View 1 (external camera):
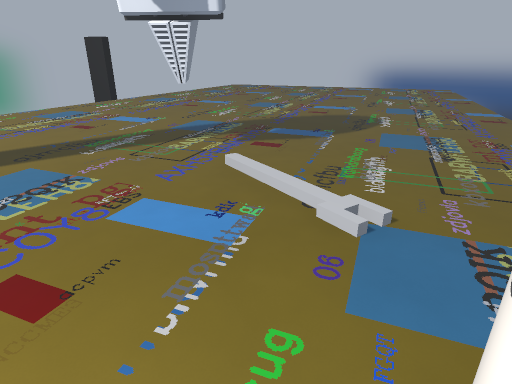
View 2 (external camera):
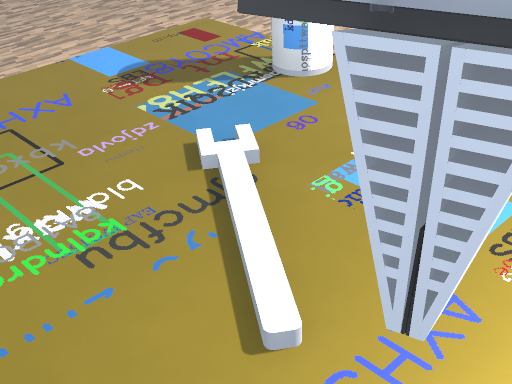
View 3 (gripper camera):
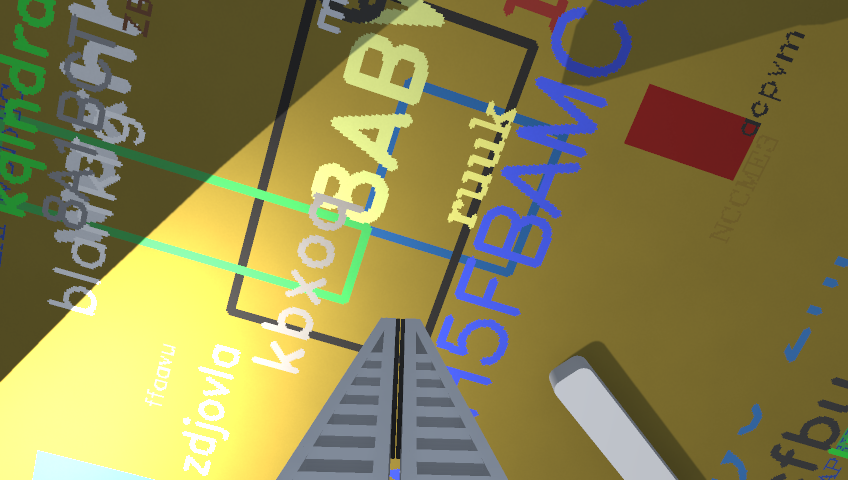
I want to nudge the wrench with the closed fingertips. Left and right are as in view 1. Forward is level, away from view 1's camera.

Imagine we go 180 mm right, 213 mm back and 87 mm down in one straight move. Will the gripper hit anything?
Yes
